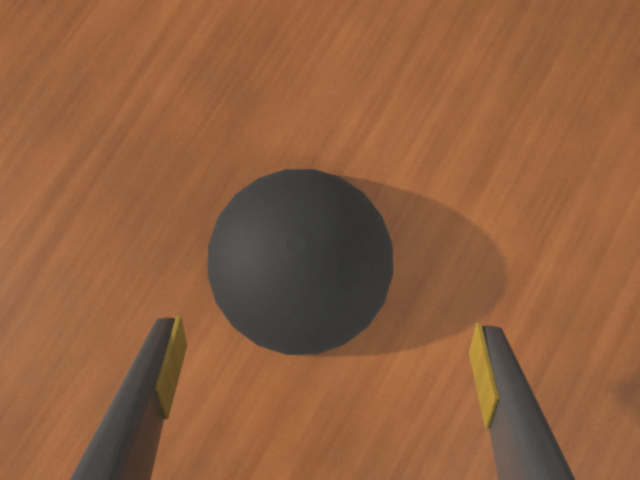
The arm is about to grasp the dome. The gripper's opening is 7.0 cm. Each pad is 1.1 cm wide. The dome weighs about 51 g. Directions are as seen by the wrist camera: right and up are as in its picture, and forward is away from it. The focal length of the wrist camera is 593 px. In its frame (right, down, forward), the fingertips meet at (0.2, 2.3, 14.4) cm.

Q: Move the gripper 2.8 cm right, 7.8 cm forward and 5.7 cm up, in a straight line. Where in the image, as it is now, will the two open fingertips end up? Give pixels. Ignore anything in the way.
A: (307, 146) and (494, 150)

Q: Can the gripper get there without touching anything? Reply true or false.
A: false

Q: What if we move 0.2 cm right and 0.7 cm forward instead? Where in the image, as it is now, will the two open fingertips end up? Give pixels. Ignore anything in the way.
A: (200, 326) and (474, 333)

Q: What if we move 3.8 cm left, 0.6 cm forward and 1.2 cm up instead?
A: (39, 278) and (314, 285)

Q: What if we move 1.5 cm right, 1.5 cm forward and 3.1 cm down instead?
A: (254, 438) and (515, 446)

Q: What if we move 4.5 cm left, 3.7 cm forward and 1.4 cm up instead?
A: (66, 265) and (294, 270)

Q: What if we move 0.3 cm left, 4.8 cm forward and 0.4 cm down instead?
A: (208, 320) and (423, 326)

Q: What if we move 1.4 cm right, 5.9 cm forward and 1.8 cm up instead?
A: (264, 253) and (468, 257)

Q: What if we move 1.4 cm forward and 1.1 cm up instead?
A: (196, 282) and (458, 288)
